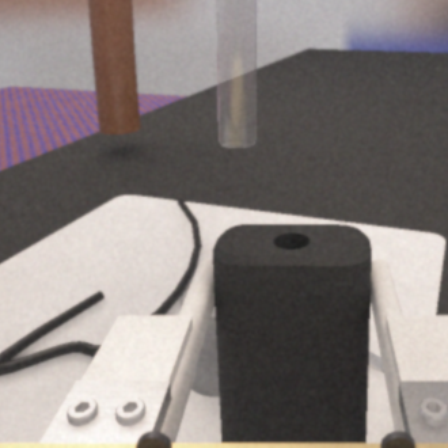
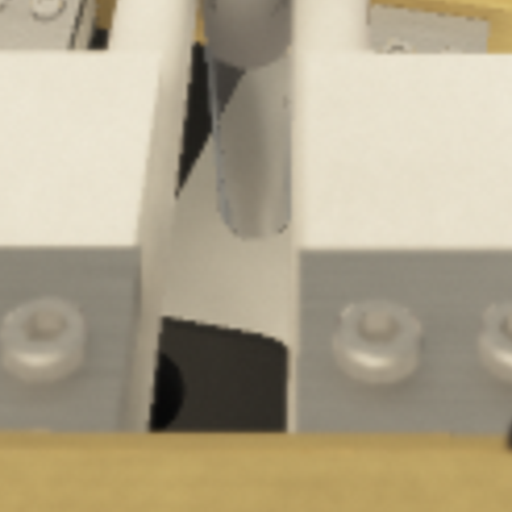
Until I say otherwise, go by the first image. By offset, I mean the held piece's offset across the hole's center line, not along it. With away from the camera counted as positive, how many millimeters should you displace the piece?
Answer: 10.1 mm
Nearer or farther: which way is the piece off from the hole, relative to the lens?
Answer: Nearer
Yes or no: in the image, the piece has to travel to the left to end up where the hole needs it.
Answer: No
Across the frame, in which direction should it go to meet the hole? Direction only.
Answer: right
